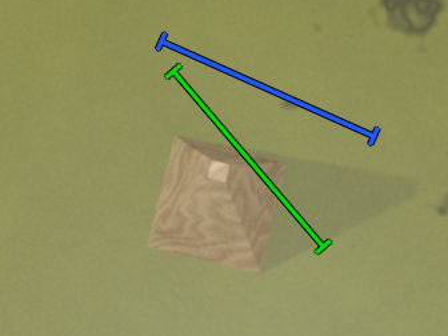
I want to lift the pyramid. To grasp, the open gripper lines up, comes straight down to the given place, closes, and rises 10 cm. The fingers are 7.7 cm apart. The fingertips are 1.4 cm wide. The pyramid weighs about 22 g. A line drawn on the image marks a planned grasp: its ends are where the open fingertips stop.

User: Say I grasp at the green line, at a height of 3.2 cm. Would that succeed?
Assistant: No.
